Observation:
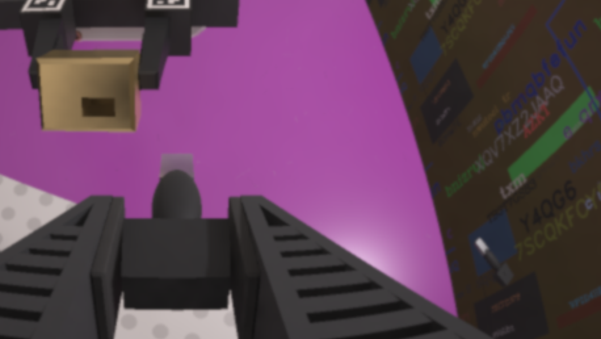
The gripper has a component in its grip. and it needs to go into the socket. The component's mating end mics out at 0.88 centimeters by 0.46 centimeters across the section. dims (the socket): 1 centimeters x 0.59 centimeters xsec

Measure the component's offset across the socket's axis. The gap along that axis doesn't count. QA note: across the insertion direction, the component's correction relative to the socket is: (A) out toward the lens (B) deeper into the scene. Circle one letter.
A

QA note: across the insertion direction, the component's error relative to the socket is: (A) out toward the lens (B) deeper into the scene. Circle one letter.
B

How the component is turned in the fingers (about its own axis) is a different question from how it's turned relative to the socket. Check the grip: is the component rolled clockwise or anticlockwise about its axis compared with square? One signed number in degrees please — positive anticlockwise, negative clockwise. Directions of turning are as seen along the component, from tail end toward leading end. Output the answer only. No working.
0.0
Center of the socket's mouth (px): (98, 107)
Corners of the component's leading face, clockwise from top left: (162, 153), (191, 153), (191, 167), (162, 167)
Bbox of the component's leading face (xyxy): [162, 153, 191, 167]
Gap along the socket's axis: 5.0 mm
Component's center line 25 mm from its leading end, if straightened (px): (176, 200)
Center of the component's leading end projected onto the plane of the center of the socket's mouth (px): (177, 154)
